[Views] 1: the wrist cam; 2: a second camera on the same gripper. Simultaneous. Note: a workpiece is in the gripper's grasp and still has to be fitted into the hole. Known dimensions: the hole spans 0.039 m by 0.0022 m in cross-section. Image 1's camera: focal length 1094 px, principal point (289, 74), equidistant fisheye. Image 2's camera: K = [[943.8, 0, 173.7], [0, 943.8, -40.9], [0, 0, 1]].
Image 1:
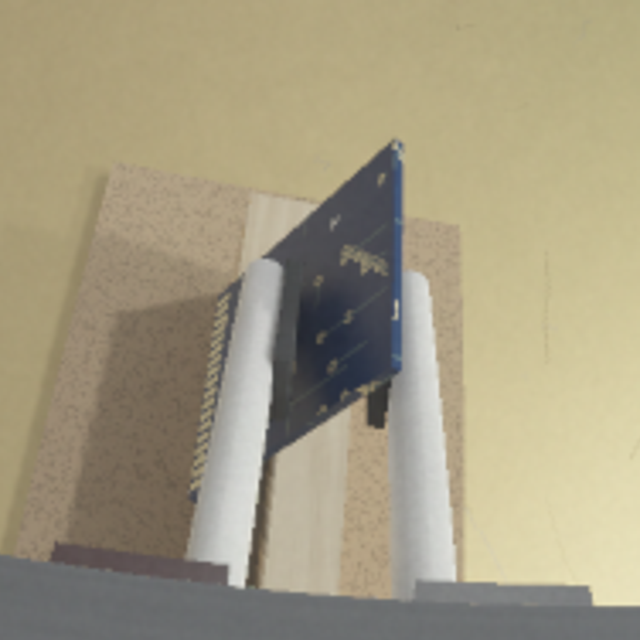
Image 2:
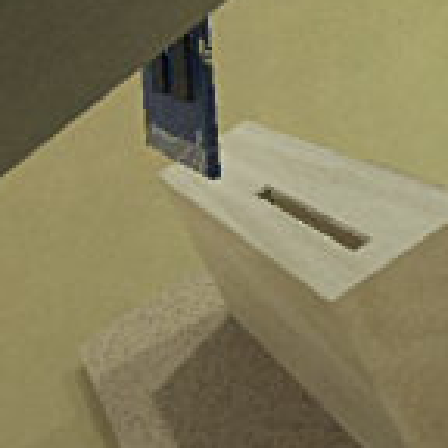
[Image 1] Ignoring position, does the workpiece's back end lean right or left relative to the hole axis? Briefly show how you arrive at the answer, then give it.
Bottom at (207, 394)
30 mm back along its center line: (321, 305)
If it were straight, that would be at (235, 282)
The difference has a component of 88.9 px right
At about 7.4 px/mm, that's 88.9 / 7.4 = 12.0 mm
Its back end leans asin(12.0 / 30) = 24° that way, so its bottom points left
So: Right
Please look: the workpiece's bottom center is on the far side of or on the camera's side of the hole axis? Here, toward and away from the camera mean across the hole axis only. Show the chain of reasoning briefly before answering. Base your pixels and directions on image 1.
Image 1: bottom at (207, 394), hole at (264, 478)
Image 2: bottom at (179, 160), hole at (303, 213)
Let g be the gap along the axis, d the offset away from image 1's camera, and s the offset to the right in image 1
s ≈ -12.7 mm
In image 1 it looks 9.3 mm out along the axis: 0.46 g + 0.88 d + 0.07 s = 9.3
In image 2 it looks 15.2 mm out along the axis: 0.93 g + 0.36 d + 0.03 s = 15.2
Solving: g = 15.4 mm, d = 3.5 mm
So: Far side
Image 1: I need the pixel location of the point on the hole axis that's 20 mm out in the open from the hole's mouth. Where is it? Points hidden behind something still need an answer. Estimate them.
(286, 421)
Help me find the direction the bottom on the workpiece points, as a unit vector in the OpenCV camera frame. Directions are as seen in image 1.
[-0.57, 0.60, 0.57]
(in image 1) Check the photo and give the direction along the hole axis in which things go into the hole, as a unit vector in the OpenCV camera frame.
[-0.18, 0.72, 0.67]
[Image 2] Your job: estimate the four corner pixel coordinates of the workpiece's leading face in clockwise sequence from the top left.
(146, 145), (155, 144), (221, 179), (209, 180)
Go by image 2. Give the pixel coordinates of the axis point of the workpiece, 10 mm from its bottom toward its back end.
(174, 93)
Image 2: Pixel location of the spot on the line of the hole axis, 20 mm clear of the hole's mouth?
(242, 97)
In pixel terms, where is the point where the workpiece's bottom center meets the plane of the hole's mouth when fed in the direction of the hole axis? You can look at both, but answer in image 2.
(225, 248)
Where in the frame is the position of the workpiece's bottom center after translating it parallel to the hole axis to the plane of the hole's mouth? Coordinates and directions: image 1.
(196, 439)
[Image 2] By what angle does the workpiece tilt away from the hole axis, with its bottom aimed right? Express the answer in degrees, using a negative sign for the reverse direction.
-23
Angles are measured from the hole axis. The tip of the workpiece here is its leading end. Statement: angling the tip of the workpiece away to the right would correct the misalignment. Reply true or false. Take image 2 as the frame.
true
